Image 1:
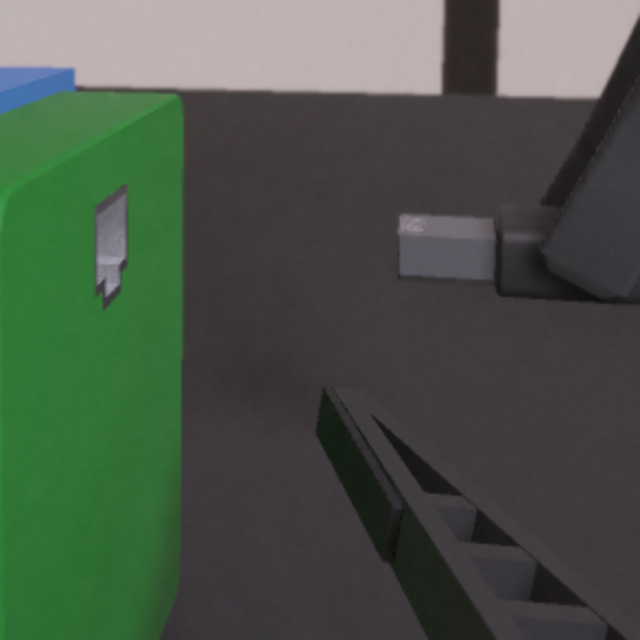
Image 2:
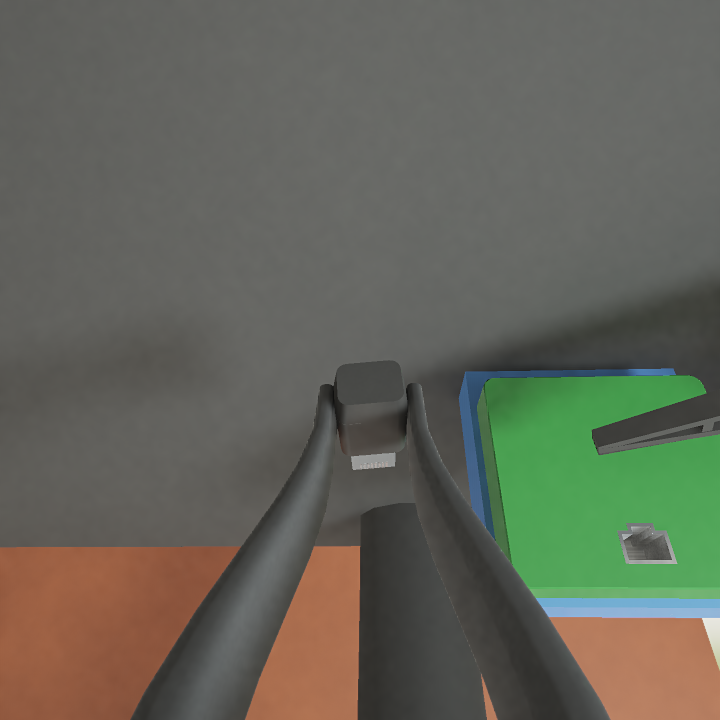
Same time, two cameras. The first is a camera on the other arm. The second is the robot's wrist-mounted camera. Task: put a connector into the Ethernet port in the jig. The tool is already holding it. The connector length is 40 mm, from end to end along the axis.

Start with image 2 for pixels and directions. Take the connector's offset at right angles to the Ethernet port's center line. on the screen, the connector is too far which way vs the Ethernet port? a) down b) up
b

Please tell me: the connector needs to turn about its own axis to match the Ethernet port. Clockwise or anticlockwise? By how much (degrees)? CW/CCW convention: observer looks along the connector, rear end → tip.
Clockwise, 4.9°

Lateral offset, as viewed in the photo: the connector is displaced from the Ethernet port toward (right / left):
Left

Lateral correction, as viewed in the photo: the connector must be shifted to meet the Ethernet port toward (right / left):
Right
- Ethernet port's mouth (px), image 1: (111, 237)
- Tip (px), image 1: (399, 243)
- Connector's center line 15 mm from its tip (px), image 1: (495, 249)
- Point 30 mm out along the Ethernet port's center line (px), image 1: (401, 254)
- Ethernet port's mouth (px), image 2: (646, 546)
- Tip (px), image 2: (372, 457)
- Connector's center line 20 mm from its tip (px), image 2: (371, 424)
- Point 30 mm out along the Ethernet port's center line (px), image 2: (698, 516)
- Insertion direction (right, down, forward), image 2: [0.05, 0.56, 0.83]
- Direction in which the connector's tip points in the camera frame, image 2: [0.05, 0.56, 0.83]
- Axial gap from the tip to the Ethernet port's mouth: 28 mm
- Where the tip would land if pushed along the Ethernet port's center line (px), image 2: (374, 491)
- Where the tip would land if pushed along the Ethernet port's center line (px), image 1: (227, 233)
